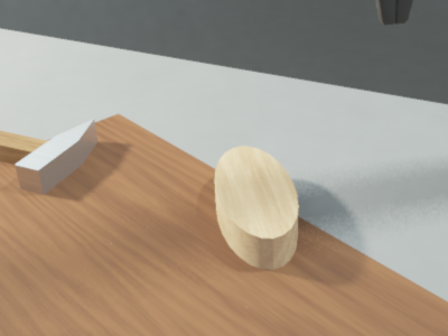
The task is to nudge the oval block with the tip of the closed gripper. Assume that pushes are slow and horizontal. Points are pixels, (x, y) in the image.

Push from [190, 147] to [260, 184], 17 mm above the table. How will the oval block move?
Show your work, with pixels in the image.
In the image, it goes mostly right.
The center of mass is at [255, 201].
The push's line passes above the center of mass.
Pushing right, above the center of mass, turns it clockwise.
Answer: It slides, and turns clockwise by about 20° (seen from above).
